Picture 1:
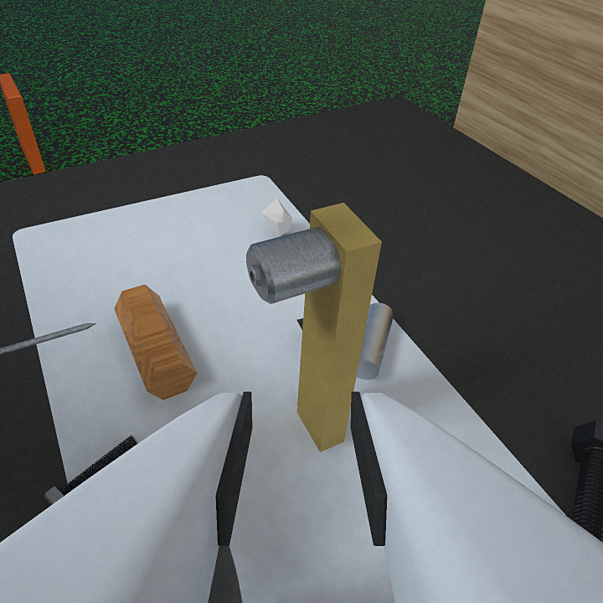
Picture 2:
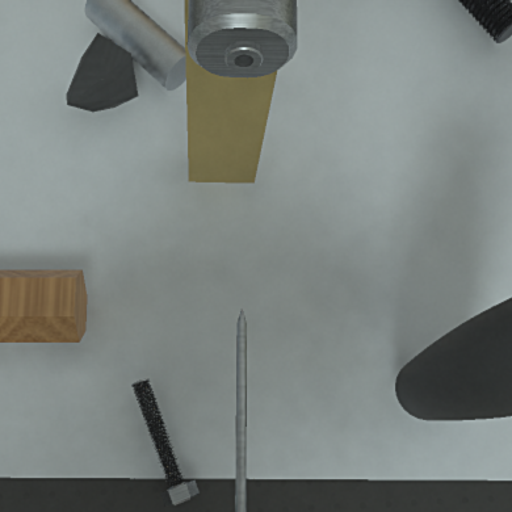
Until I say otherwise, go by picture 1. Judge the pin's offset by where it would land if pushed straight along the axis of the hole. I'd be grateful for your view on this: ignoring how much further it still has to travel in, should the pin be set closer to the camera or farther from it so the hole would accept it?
closer

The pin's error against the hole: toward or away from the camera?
Away

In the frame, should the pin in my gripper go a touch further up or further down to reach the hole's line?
up

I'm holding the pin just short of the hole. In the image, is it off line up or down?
down
